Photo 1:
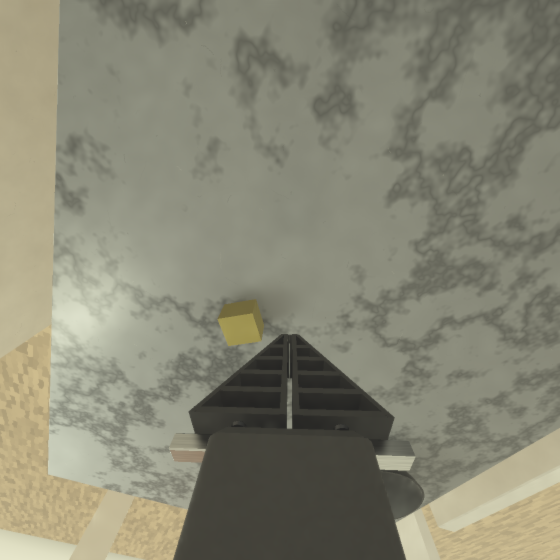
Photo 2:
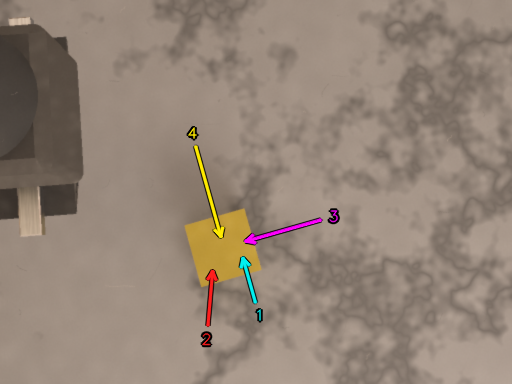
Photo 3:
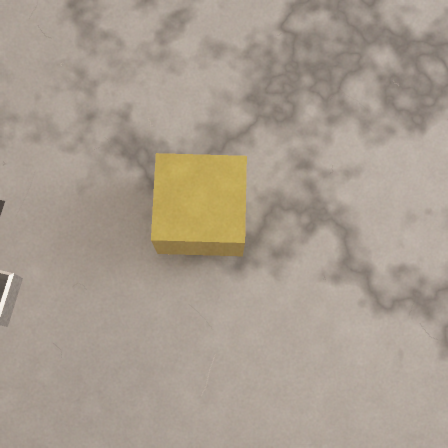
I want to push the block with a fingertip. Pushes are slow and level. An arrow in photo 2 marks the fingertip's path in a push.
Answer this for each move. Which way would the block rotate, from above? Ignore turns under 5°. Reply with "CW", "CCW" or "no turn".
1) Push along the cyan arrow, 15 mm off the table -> CCW
